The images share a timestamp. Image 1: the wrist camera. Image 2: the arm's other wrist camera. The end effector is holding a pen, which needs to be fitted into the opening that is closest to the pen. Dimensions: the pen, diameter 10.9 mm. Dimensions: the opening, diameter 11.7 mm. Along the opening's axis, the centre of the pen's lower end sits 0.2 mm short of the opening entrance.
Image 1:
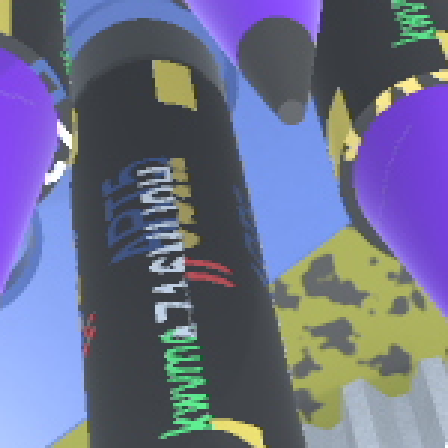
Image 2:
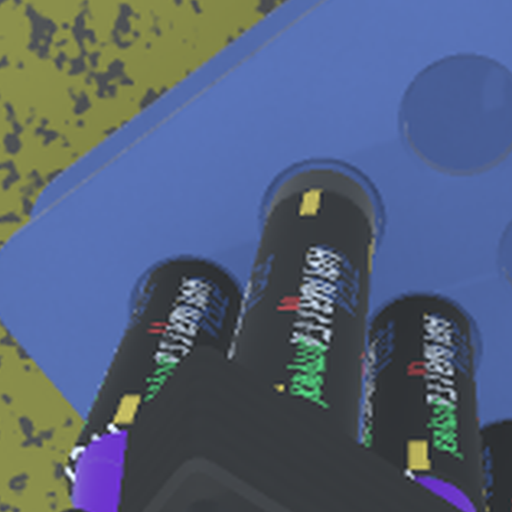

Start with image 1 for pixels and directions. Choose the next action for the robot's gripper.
It's lined up and straight, so push it straight in.
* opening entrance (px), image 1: (142, 86)
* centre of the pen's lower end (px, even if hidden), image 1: (142, 91)
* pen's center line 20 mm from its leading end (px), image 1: (160, 210)
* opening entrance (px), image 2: (321, 220)
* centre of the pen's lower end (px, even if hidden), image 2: (321, 218)
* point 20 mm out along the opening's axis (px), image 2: (311, 284)
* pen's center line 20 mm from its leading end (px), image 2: (310, 283)
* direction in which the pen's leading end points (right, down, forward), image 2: [0.10, -0.43, 0.90]
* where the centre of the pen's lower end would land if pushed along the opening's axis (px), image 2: (321, 217)
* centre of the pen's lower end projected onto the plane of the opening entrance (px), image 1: (142, 90)

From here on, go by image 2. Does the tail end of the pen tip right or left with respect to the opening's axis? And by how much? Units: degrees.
0°
